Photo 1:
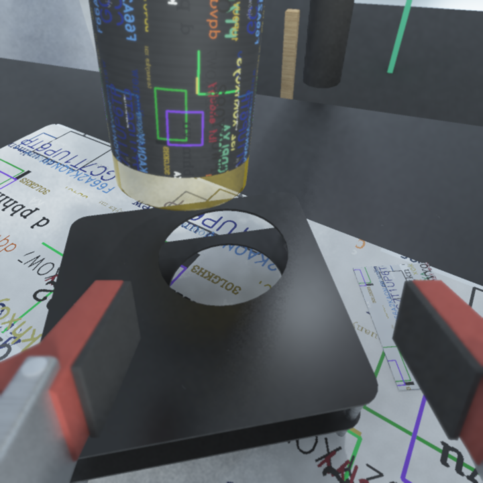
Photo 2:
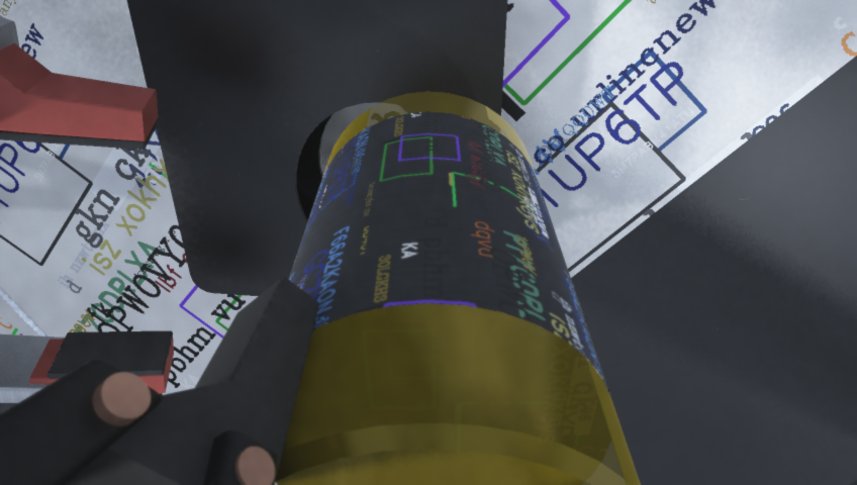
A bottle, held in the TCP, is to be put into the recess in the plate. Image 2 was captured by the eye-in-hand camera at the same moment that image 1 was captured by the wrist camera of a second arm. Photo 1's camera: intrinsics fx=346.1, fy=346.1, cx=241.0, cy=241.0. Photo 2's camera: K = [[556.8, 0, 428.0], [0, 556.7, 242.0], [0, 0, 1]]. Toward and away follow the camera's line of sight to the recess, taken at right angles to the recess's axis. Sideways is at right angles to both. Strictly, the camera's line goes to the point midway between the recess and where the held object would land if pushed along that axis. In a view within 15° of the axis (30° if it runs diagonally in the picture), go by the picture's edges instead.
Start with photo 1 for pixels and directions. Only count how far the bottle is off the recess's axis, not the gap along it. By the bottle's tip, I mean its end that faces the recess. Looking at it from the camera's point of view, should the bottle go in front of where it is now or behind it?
front
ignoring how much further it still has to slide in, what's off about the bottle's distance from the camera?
it's too far
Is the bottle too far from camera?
Yes
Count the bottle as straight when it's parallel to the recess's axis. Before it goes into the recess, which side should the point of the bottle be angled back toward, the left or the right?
It should be angled back toward the right.
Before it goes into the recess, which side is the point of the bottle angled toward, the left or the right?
It's angled toward the left.
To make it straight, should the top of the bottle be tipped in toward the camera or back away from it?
It should be tipped 7 degrees in toward the camera.
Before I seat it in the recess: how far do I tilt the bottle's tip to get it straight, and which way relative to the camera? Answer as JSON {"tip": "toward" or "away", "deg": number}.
{"tip": "away", "deg": 7}
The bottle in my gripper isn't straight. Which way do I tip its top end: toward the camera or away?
Toward the camera.
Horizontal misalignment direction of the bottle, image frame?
left
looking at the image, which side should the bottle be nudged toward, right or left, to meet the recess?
right
